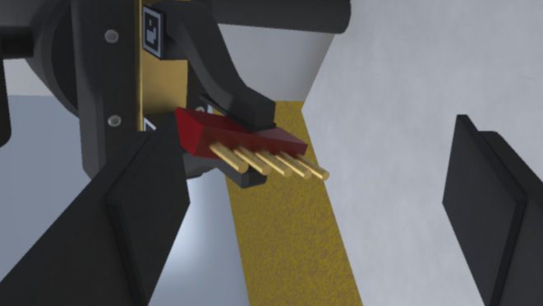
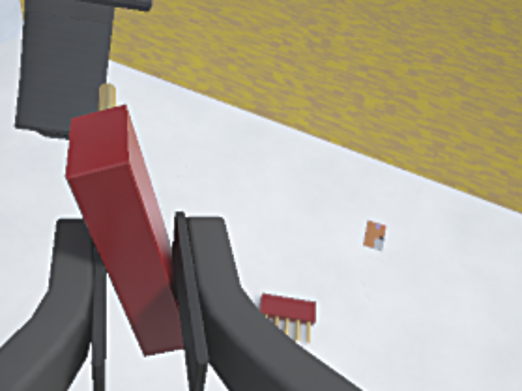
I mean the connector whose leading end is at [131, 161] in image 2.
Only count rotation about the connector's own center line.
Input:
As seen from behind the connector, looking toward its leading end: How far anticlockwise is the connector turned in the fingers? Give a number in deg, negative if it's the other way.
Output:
+16
